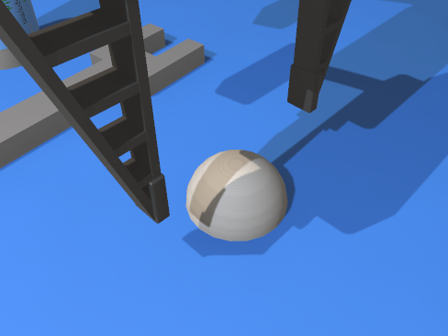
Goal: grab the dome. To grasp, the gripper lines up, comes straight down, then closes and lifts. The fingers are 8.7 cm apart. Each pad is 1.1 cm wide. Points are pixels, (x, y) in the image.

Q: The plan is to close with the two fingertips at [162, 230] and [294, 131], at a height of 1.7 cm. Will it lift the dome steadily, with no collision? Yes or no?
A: No
